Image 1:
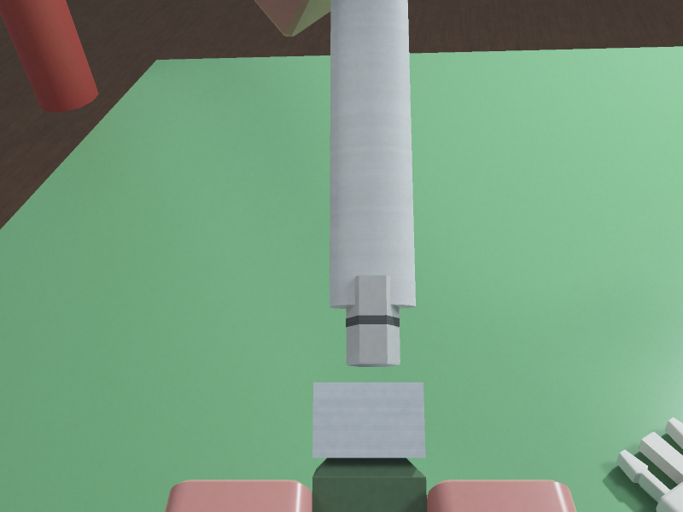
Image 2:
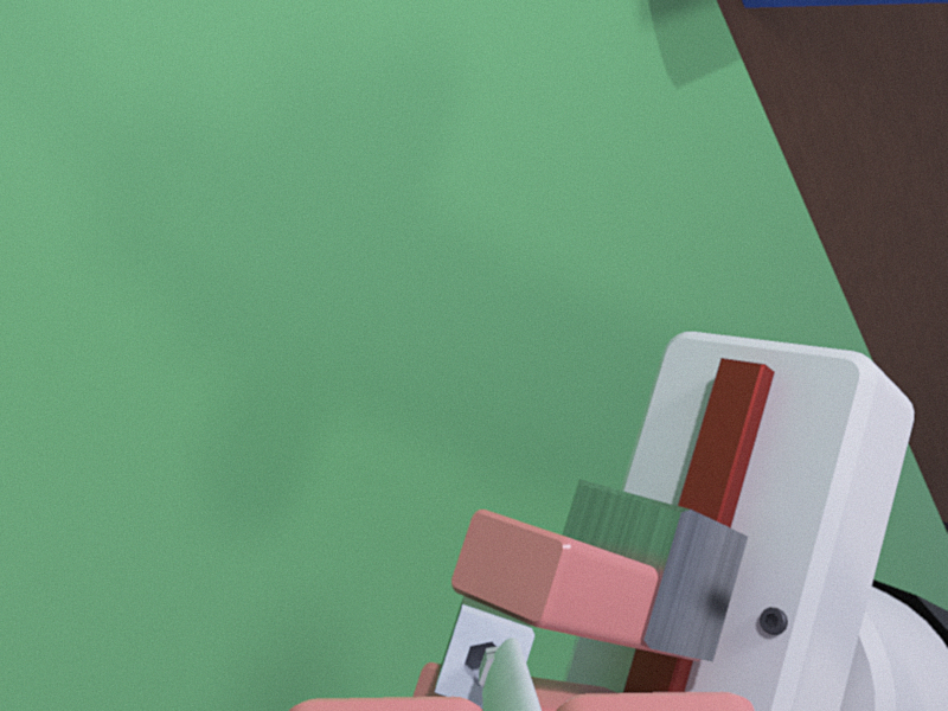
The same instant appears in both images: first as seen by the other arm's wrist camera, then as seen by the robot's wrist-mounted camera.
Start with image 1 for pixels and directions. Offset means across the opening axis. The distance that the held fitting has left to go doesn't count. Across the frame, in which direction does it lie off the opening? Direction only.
right

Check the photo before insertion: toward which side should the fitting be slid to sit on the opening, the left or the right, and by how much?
The left, 1 mm

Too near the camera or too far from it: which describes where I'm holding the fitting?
Too near the camera.

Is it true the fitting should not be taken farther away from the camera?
No

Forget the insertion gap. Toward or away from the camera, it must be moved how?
Away from the camera
